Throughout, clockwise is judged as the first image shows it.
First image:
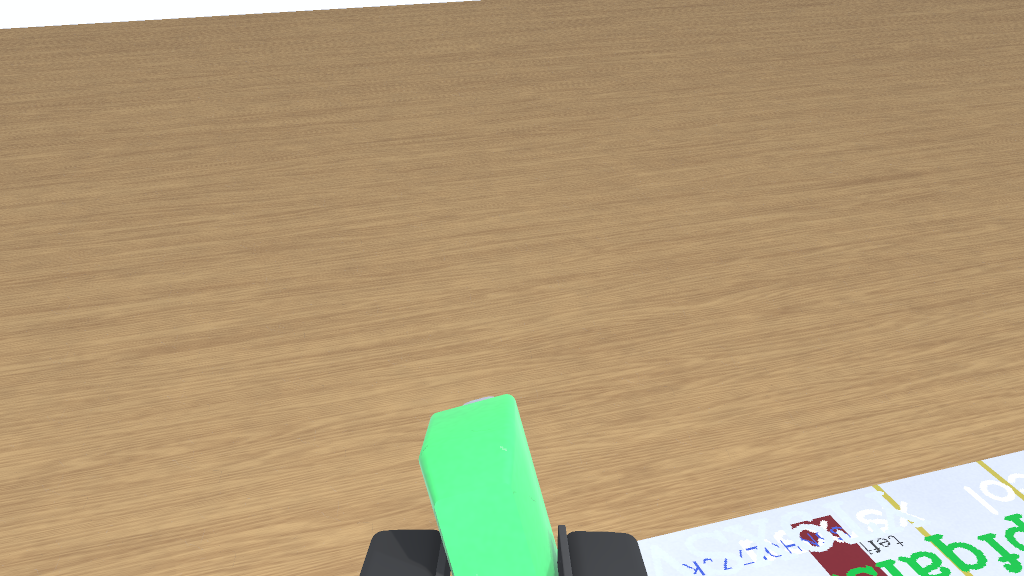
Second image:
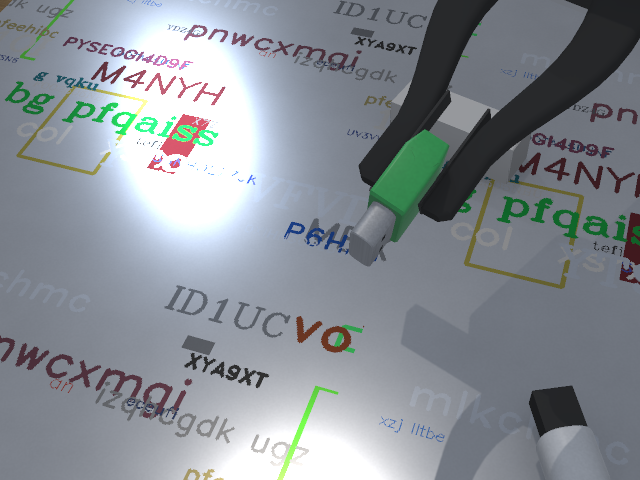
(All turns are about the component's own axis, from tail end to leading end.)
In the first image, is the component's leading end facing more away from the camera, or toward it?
away
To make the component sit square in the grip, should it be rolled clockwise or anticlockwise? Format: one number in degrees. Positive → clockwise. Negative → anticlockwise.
16
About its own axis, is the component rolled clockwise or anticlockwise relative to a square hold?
anticlockwise
